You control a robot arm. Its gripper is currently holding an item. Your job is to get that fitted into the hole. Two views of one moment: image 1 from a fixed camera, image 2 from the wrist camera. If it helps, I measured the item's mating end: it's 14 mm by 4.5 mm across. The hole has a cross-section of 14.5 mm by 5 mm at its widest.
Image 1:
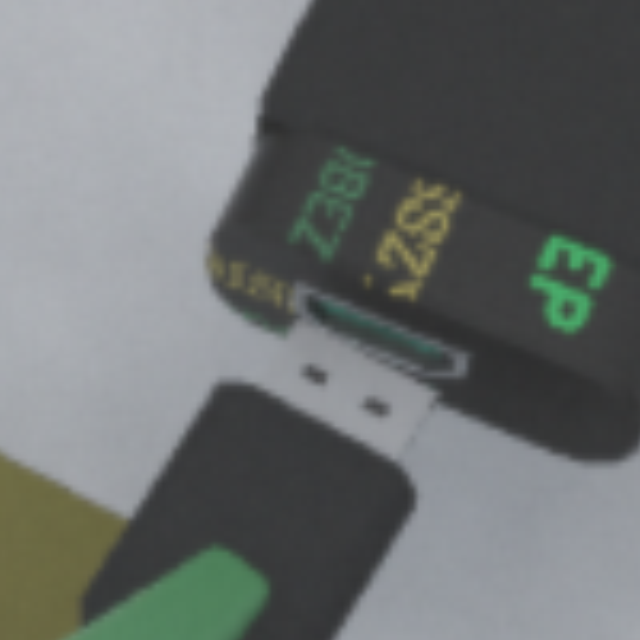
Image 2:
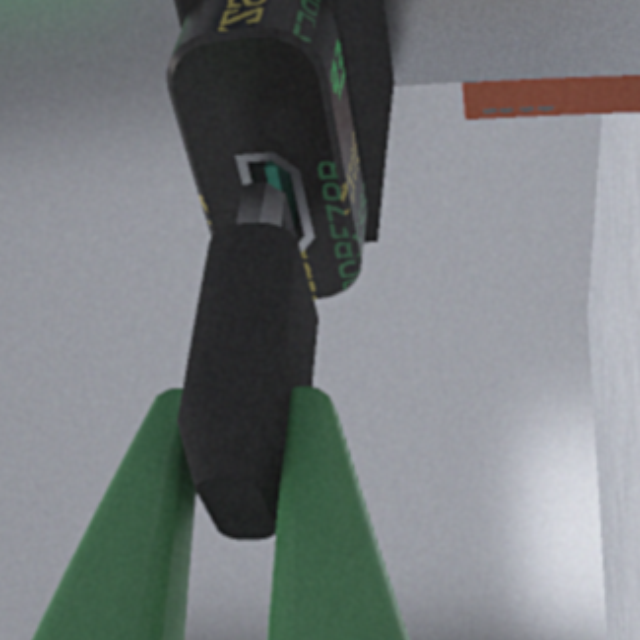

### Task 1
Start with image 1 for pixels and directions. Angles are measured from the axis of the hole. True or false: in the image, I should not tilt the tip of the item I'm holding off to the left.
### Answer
False
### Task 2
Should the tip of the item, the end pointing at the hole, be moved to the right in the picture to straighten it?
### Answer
No
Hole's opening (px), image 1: (378,336)
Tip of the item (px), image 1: (366,364)
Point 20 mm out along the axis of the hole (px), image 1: (288,522)
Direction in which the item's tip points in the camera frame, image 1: [0.50, -0.79, 0.36]
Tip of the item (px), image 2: (274,222)
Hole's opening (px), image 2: (278,206)
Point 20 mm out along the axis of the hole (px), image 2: (255,326)
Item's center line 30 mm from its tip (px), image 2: (245,435)
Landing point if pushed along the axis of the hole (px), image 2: (277,206)
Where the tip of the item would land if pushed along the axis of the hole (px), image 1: (379,337)
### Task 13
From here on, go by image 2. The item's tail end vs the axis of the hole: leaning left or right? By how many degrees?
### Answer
Right, 1.6 degrees
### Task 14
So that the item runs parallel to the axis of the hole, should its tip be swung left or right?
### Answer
Right
